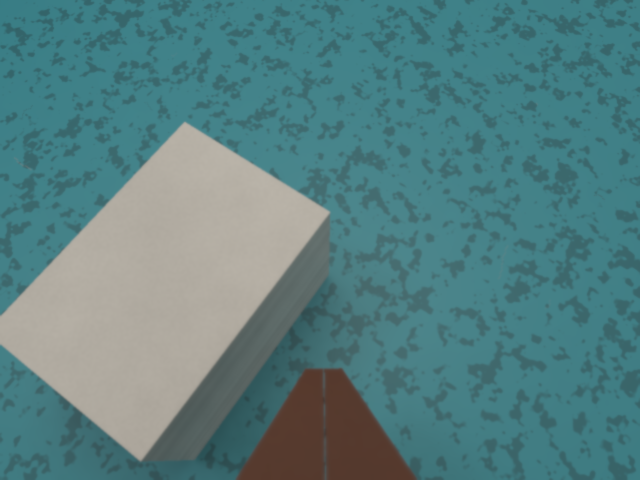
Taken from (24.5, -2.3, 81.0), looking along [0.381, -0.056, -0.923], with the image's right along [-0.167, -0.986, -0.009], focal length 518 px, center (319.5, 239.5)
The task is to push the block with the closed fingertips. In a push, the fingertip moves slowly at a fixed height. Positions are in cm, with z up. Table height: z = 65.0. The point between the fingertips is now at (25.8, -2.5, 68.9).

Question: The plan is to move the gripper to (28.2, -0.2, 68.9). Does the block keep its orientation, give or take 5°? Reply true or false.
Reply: true

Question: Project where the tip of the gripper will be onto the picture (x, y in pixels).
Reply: (211, 308)

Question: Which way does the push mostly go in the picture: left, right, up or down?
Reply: left

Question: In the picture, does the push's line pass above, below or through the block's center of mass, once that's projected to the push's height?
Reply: Through it
